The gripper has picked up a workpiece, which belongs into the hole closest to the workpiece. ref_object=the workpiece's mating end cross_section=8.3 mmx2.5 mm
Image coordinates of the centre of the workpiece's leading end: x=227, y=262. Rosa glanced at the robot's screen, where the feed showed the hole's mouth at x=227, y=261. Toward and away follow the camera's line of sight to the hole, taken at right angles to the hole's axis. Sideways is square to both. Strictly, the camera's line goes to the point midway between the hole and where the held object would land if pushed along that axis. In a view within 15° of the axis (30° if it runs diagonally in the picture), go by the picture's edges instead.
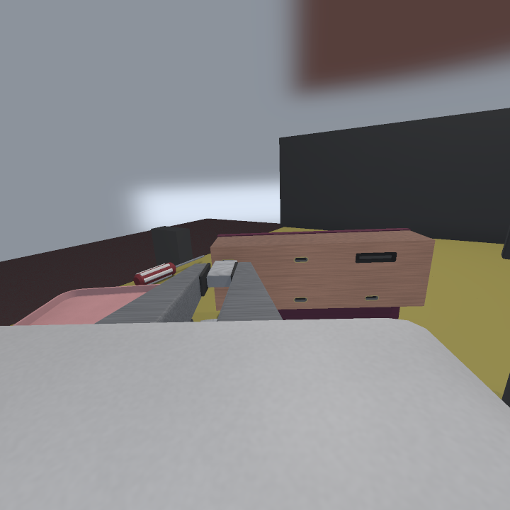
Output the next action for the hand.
It's lined up and straight, so push it straight in.
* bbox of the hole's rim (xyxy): [221, 259, 234, 264]
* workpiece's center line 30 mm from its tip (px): x=220, y=278
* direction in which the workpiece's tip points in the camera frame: [0.03, -0.31, 0.95]
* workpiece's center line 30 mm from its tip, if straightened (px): x=220, y=278
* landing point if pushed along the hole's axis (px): x=227, y=261
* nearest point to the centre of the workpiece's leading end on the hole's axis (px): x=227, y=262
